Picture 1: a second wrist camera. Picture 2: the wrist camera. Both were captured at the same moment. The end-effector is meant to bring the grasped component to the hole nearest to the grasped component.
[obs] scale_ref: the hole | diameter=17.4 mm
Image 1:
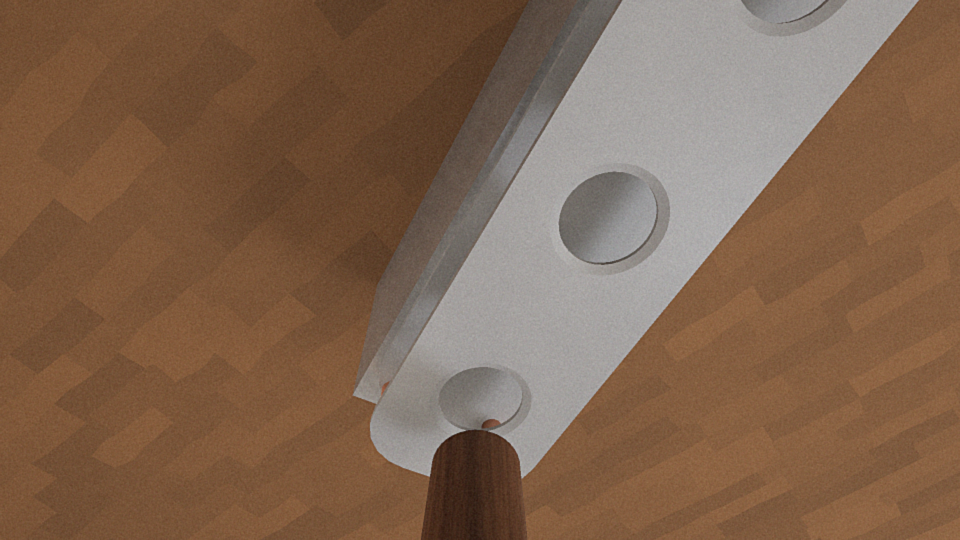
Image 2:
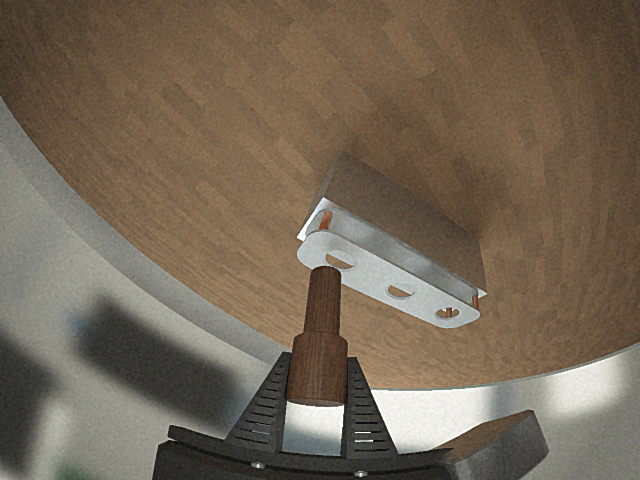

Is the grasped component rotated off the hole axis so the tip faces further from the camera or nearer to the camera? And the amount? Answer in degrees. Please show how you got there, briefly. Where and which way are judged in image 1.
If it were straight, the grasped component would be seen about 49° from end-on
It's seen about 38° from end-on
Its rear end leans 49 - 38 = 11° nearer to the camera, so its tip points further from the camera
Answer: 11 deg further

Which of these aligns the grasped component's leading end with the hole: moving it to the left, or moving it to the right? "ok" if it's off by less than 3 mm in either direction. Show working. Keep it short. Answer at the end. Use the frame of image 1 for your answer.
Tip at x=475, y=467, hole at x=480, y=403
Gap along the axis ≈ 11.8 mm
Pushed straight in, it lands at x=472, y=422
Its miss has a component of 9.5 px to the left
Scale that way ≈ 4.85 px/mm
Offset = 9.5 / 4.85 = 2.0 mm
Answer: ok

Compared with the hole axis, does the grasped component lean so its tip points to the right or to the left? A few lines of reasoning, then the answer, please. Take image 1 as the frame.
Tip at x=475, y=467
10 mm back along its center line: x=475, y=506
If it were straight, that would be at x=479, y=514
The difference has a component of 3.3 px to the left
At about 5.84 px/mm, that's 3.3 / 5.84 = 0.6 mm
Its rear end leans asin(0.6 / 10) = 3° that way, so its tip points to the right
Answer: Right

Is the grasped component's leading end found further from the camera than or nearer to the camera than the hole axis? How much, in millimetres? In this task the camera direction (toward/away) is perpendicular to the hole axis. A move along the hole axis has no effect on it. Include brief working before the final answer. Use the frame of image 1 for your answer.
Image 1: tip at x=475, y=467, hole at x=480, y=403
Image 2: tip at x=325, y=275, hole at x=339, y=261
Let g be the gap along the axis, d the offset away from image 1's camera, and s the offset to the right in image 1
s ≈ -2.0 mm
In image 1 it looks 11.6 mm out along the axis: 0.67 g + 0.74 d + 0.01 s = 11.6
In image 2 it looks -5.3 mm across the axis (right is positive): -0.98 d + 0.22 s = -5.3
Solving: g = 11.9 mm, d = 5.0 mm
Answer: 5.0 mm further
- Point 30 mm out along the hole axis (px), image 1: x=493, y=538
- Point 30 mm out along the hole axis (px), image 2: x=327, y=308
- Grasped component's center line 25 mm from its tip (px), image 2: x=322, y=316
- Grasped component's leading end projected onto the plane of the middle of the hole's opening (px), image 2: x=330, y=258
